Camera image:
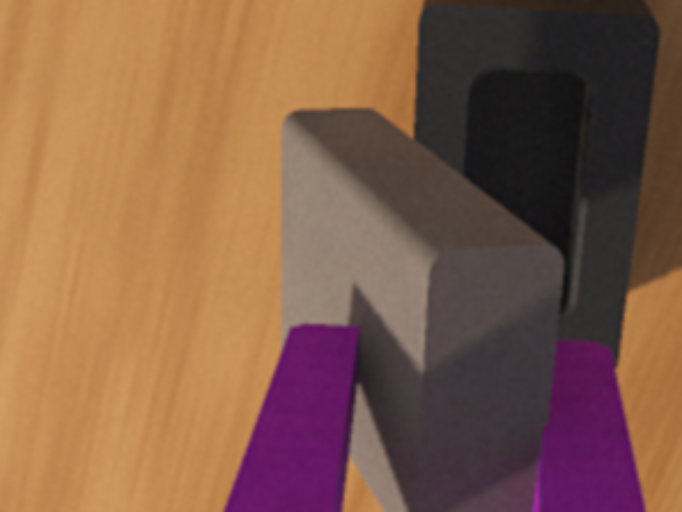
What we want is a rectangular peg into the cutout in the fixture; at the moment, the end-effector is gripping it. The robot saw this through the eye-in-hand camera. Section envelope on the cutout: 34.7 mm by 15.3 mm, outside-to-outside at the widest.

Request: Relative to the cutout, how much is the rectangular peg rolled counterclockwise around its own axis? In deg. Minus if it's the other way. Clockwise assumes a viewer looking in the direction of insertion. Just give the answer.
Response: 0
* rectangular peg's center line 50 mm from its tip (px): (473, 400)

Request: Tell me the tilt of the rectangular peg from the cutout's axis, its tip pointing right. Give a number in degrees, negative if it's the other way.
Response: -21

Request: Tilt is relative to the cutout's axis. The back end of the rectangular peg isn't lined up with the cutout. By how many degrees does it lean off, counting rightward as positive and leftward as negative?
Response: +21°
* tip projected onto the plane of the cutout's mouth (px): (344, 195)

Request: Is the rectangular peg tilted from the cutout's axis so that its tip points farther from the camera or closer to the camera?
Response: farther

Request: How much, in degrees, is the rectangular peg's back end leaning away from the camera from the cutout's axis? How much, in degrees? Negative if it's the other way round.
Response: -3

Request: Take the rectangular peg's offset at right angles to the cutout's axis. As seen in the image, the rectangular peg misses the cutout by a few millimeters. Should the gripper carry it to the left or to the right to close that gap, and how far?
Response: To the right, 24.4 mm

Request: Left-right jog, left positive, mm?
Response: -24.4 mm
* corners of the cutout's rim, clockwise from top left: (476, 69), (594, 75), (568, 324), (460, 317)
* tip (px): (330, 238)
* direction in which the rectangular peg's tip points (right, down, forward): [-0.31, -0.45, 0.84]
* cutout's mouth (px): (524, 202)
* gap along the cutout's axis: 18.0 mm
